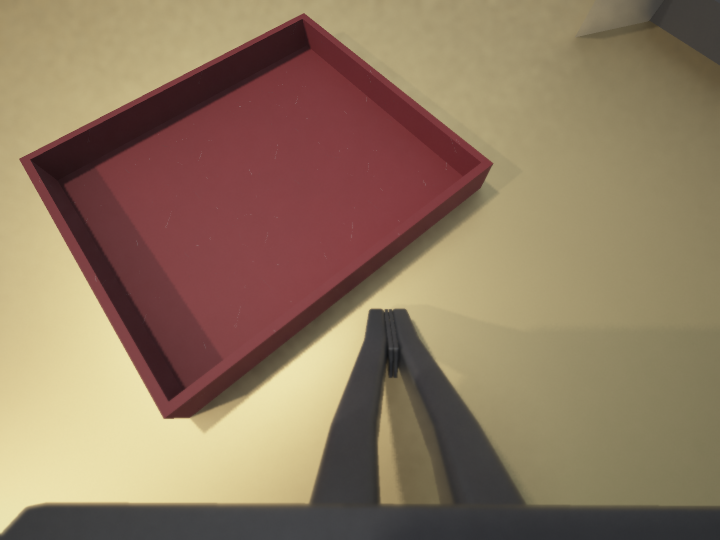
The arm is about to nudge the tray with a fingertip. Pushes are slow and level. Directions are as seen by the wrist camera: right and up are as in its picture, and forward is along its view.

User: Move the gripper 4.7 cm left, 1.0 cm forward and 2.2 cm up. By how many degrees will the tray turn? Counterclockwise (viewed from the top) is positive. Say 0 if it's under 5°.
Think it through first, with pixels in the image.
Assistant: The push goes from (387, 321) to (283, 270).
In the image, it goes mostly left.
The center of mass is at (261, 179).
The push's line passes below the center of mass.
Pushing left, below the center of mass, turns it clockwise.
Answer: -11
